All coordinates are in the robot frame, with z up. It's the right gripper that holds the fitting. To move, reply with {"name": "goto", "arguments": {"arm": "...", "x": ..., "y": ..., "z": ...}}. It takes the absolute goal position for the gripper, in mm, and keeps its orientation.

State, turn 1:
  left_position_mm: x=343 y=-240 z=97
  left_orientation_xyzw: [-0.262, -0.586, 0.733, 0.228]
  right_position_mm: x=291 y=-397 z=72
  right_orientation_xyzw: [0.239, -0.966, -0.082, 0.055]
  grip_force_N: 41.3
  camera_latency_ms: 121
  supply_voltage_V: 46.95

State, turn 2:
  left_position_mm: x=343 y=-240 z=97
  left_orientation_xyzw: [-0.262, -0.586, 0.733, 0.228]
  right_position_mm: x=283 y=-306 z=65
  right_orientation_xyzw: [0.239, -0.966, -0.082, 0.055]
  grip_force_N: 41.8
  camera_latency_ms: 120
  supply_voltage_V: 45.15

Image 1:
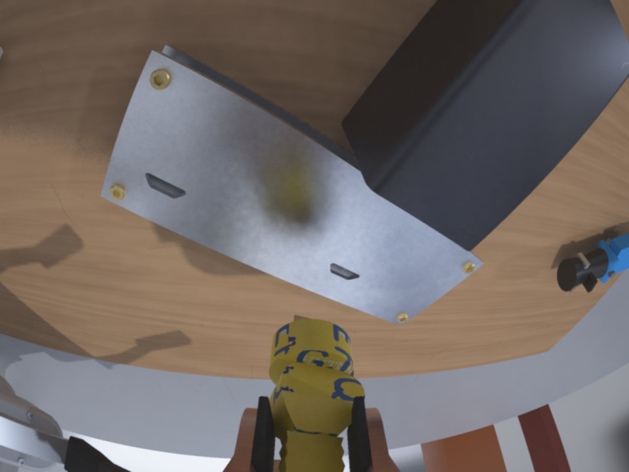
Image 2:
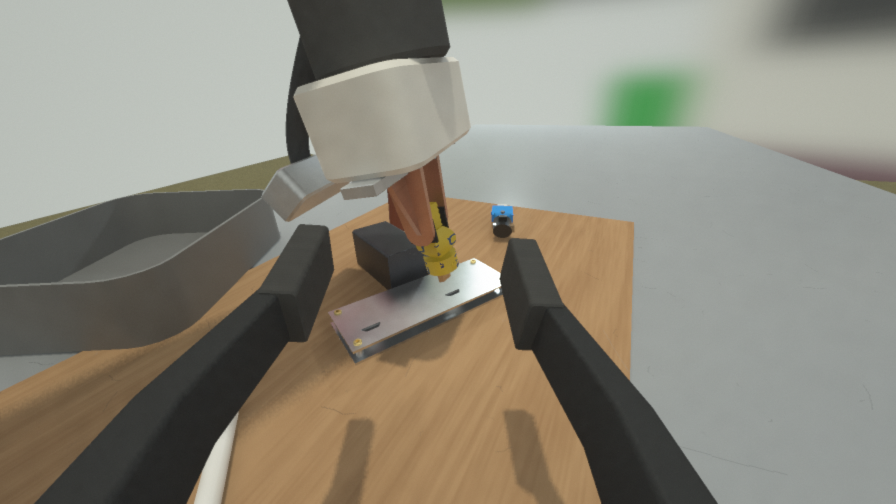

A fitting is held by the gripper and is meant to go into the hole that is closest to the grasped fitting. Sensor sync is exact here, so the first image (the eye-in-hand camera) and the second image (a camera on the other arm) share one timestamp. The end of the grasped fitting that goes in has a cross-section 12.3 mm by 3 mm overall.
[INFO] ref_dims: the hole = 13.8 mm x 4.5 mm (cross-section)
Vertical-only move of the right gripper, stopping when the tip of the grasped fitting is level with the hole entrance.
{"name": "goto", "arguments": {"arm": "right", "x": 283, "y": -306, "z": 44}}
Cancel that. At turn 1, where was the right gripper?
x=291 y=-397 z=72
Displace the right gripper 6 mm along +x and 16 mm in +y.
{"name": "goto", "arguments": {"arm": "right", "x": 289, "y": -290, "z": 65}}
